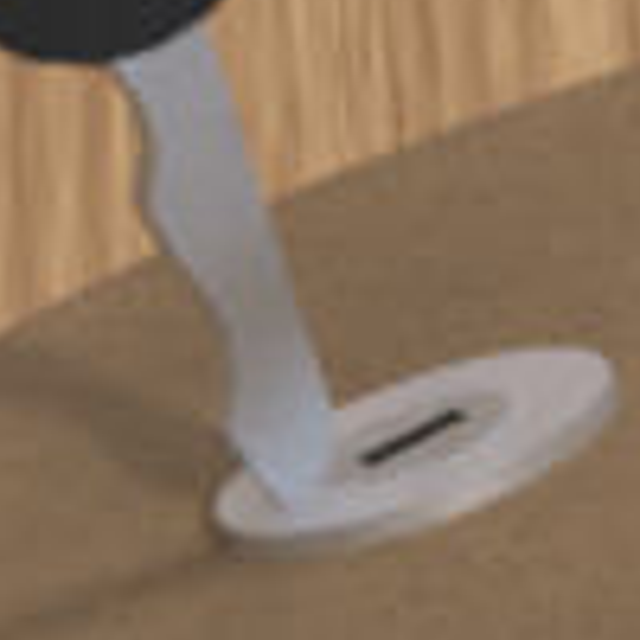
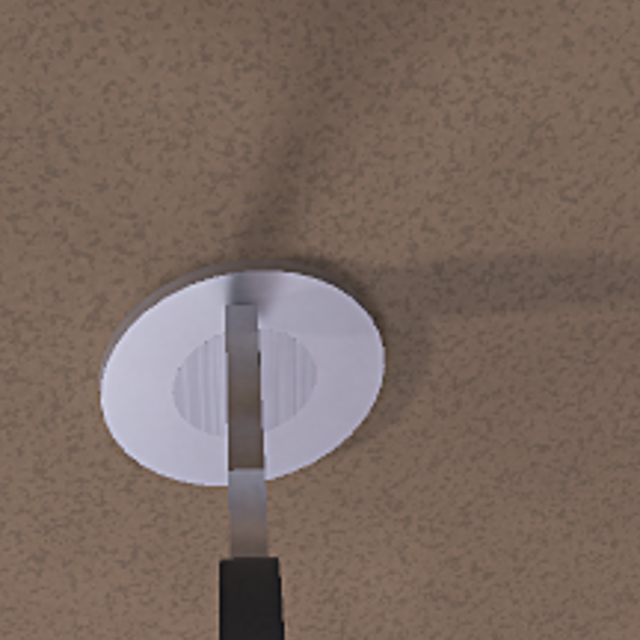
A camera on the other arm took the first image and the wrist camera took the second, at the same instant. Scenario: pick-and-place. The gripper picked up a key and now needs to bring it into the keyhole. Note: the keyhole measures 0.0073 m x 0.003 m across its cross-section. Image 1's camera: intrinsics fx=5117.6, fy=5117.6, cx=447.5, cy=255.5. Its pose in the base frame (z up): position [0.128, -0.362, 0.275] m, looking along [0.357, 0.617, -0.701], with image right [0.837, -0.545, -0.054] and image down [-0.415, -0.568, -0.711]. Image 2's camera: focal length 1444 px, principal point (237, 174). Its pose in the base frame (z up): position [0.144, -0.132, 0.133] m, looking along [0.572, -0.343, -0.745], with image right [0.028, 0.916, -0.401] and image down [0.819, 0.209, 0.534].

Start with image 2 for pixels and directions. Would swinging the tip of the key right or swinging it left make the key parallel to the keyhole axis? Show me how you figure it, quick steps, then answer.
Tip at (241, 314)
30 mm back along its center line: (250, 596)
If it were straight, that would be at (313, 589)
The difference has a component of 62.3 px left
At about 14.39 px/mm, that's 62.3 / 14.39 = 4.3 mm
Its tail end leans asin(4.3 / 30) = 8° that way, so its tip points right
So: Left

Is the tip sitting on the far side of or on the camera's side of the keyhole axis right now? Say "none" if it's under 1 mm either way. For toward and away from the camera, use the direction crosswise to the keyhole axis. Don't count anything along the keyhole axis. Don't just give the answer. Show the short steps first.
Image 2: tip at (241, 314), keyhole at (244, 384)
Image 1: tip at (293, 493), keyhole at (412, 438)
Let g be the gap along the axis, d the offset away from image 2's camera, and s the offset to the right in image 2
s ≈ 1.2 mm
In image 2 it looks -5.9 mm out along the axis: 0.69 g + 0.72 d = -5.9
In image 1 it looks -8.0 mm across the axis (right is positive): 0.87 d - 0.5 s = -8.0
Solving: g = 0.3 mm, d = -8.5 mm
So: Camera's side

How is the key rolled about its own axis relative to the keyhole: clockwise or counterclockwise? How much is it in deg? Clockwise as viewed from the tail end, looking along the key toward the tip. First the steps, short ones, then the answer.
Across its tip, its midline runs from (225, 314) to (257, 313)
Matched to the keyhole, that would run from (225, 314) to (257, 313)
So it's rolled about 0°
So: 0°
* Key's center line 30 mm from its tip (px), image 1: (147, 51)
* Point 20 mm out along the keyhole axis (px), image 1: (298, 142)
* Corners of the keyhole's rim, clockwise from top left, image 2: (227, 355), (260, 351), (261, 411), (229, 415)
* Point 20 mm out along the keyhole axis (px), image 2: (287, 556)
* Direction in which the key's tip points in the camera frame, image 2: [-0.02, -0.57, 0.82]
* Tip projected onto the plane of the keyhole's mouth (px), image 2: (240, 311)
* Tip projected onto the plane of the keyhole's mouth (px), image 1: (295, 499)

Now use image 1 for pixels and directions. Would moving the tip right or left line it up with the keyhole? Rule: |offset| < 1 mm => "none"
Right

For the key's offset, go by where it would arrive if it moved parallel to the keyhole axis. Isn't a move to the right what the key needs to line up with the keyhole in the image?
Yes
